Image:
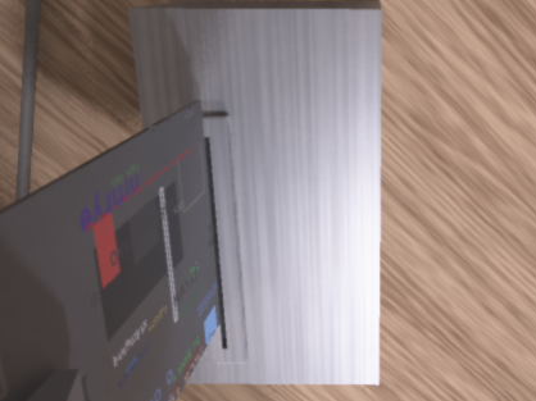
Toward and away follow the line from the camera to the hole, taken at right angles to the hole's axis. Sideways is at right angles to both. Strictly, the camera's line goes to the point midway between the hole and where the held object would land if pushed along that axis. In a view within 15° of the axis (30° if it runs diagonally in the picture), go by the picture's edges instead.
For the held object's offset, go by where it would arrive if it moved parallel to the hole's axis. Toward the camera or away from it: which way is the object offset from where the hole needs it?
Toward
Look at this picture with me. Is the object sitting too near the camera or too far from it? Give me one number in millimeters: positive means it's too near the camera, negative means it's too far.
+7.4 mm
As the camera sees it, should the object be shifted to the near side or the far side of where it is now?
the far side
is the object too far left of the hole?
yes
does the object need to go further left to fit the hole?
no
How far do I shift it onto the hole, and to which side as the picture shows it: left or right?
5.0 mm to the right
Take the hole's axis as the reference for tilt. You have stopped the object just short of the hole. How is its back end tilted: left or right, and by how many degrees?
Left, 3°
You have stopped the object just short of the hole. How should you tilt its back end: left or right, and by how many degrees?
Right, 3°
